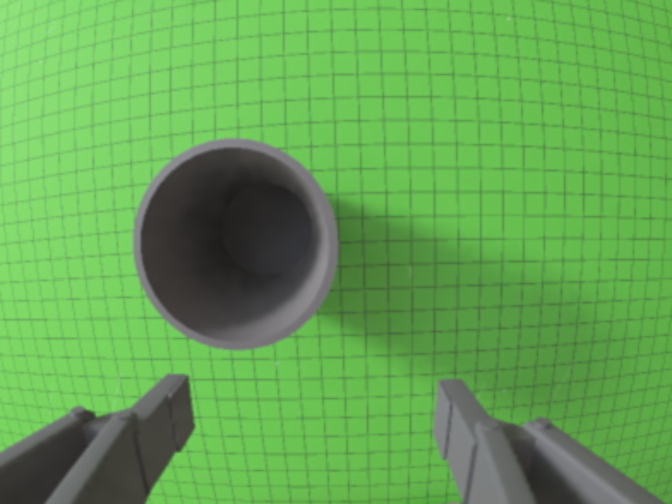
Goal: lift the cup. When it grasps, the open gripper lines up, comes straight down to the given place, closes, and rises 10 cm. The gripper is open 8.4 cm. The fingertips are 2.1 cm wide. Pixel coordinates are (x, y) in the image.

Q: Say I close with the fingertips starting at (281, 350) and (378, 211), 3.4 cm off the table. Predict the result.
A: It slips out as the fingers close.
